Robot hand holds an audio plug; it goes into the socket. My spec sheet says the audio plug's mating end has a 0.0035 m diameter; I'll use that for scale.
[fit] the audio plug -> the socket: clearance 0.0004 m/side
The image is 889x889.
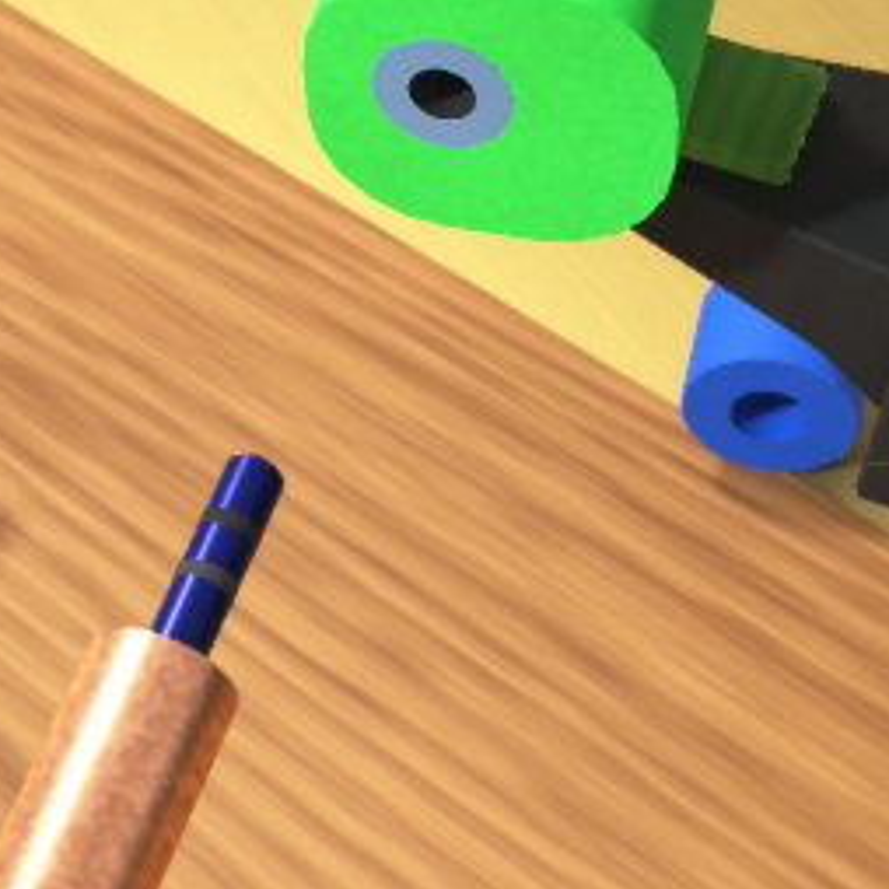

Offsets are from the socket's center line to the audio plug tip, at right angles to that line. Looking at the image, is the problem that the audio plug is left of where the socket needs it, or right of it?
It's left of it.
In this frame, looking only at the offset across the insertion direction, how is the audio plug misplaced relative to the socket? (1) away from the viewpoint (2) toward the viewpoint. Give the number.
1
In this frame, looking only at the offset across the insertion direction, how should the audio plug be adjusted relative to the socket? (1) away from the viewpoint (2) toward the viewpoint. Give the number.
2
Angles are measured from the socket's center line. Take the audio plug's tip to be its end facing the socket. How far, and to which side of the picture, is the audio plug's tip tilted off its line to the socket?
5.8° to the right
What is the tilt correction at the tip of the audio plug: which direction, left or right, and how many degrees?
Left, 5.8°
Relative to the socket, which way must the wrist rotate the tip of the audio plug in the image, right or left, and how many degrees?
Left, 5.8 degrees
